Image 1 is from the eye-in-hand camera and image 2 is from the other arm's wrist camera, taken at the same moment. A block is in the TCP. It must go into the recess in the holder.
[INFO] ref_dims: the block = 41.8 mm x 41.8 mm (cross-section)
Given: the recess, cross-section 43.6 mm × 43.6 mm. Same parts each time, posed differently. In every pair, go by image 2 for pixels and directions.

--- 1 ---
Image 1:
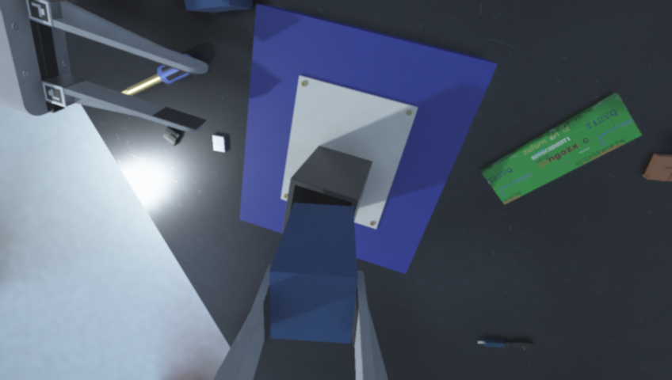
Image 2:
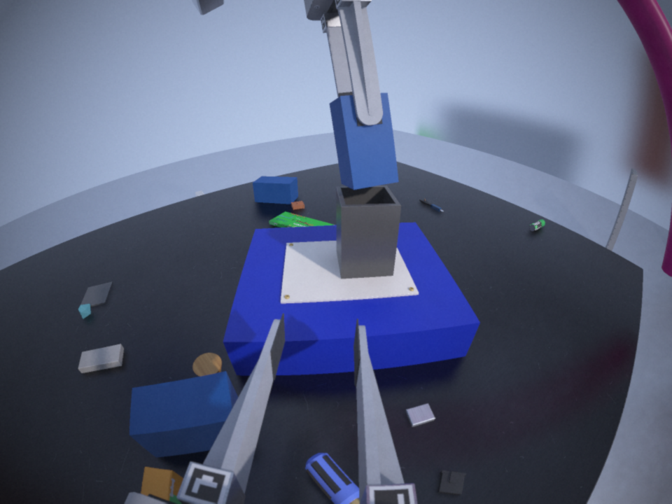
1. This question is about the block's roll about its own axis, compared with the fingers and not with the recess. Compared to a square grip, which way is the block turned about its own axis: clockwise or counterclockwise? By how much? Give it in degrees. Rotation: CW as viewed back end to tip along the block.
0.0°

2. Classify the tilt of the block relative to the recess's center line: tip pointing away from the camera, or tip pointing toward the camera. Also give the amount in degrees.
Toward, 9.0°

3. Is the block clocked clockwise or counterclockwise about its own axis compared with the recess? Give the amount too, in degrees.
Counterclockwise, 9.6°

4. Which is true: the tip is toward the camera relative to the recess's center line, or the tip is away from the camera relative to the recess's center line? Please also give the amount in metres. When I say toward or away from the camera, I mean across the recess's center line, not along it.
Away, 0.0072 m

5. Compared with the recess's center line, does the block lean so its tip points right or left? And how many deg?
Right, 9.2°

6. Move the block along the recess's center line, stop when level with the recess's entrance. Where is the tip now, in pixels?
[368, 192]

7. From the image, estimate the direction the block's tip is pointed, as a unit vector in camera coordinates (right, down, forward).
[0.15, 0.92, 0.37]

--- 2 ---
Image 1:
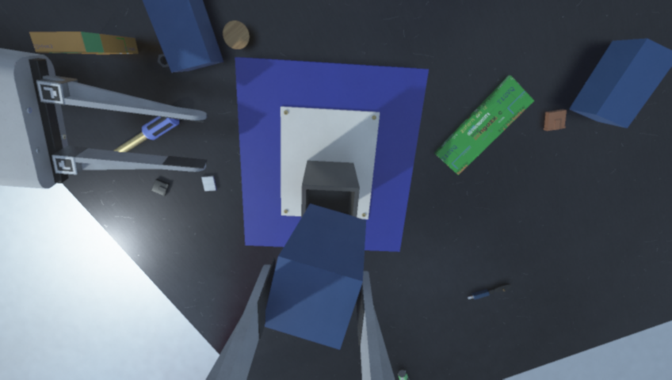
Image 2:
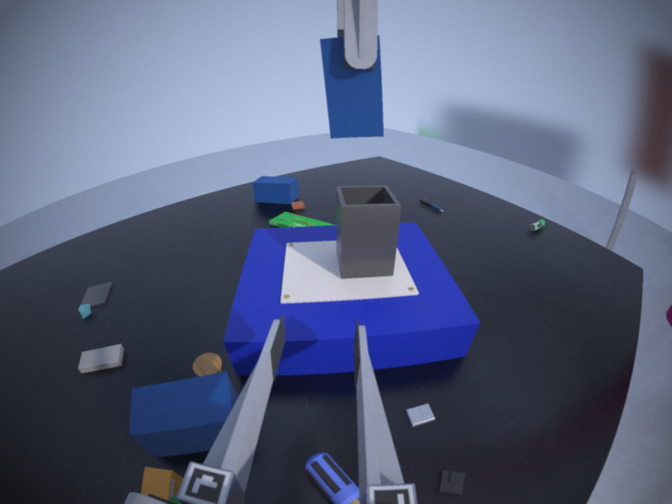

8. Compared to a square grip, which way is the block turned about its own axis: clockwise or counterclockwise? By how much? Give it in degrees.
Clockwise, 11.2°

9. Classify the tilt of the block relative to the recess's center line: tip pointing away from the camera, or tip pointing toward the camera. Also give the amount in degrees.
Away, 8.9°

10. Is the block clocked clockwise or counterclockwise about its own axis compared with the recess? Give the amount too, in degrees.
Clockwise, 11.1°

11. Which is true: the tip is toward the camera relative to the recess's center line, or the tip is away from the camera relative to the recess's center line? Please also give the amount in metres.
Toward, 0.0011 m

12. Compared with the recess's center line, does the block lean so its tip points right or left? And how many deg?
Right, 4.1°

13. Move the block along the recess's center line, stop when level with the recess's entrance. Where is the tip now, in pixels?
[356, 194]

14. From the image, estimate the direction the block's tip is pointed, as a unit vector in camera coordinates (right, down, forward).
[0.09, 0.76, 0.65]

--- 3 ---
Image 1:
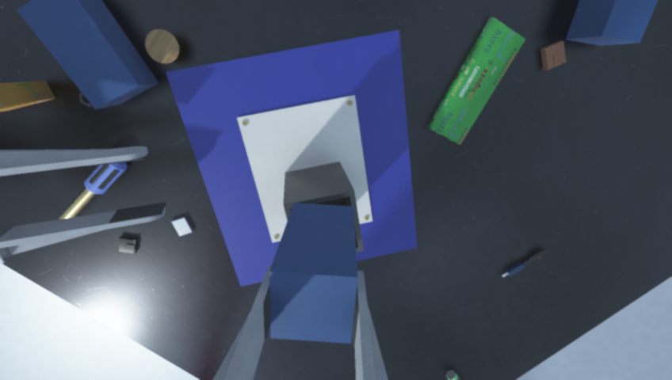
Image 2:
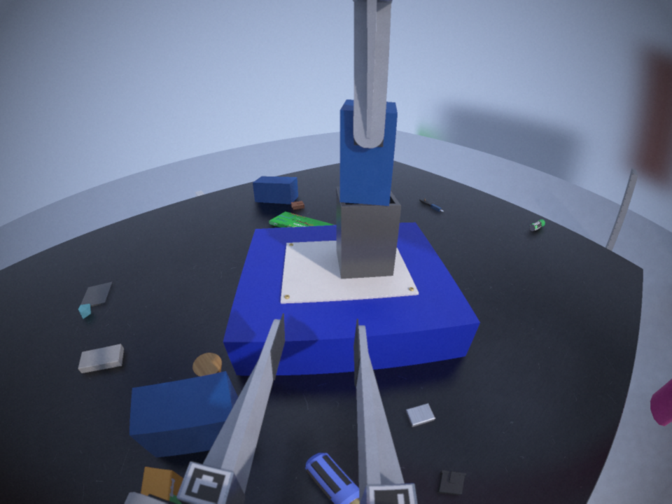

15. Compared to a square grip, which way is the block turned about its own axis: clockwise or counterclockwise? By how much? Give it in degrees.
0.0°

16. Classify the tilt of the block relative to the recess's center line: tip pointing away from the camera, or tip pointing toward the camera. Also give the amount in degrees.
Away, 8.7°

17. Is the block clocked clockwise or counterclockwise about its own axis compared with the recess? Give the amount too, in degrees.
Clockwise, 13.1°

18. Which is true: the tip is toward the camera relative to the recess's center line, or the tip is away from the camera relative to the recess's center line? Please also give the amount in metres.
Toward, 0.0027 m

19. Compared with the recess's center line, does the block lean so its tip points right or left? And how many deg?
Left, 0.8°

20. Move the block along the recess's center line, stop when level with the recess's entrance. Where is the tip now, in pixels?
[365, 195]

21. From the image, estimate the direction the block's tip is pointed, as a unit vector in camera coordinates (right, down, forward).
[0.01, 0.76, 0.65]

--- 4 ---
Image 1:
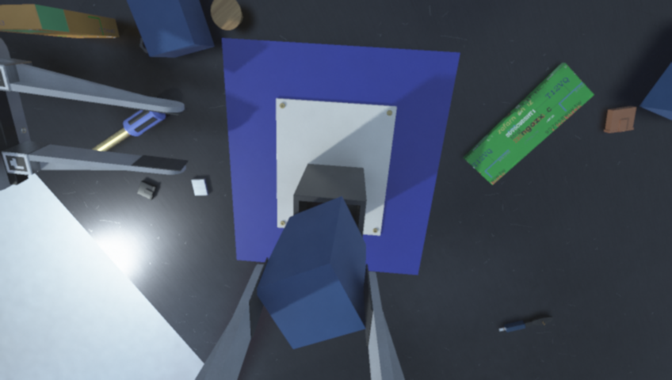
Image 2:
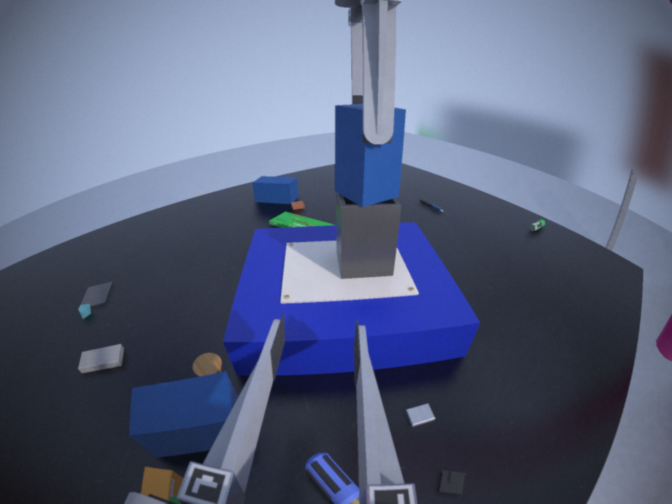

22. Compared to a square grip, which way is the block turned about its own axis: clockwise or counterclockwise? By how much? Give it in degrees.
Counterclockwise, 28.7°

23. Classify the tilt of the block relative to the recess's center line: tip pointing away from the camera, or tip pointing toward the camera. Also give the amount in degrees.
Away, 2.0°

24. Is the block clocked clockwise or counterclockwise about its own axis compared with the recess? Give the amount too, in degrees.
Counterclockwise, 28.7°

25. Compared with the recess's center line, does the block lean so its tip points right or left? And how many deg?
Left, 0.6°

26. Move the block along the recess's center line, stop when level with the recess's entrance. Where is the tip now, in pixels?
[366, 194]

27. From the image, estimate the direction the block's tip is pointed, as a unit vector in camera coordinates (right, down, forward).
[0.00, 0.83, 0.56]
